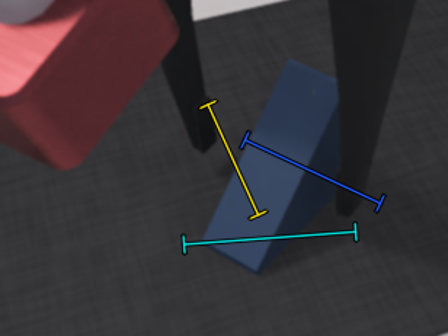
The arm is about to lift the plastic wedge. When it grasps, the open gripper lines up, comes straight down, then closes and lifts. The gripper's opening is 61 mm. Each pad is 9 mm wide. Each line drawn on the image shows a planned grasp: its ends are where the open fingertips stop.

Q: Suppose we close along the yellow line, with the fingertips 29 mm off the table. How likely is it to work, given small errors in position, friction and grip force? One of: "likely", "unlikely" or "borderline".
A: unlikely
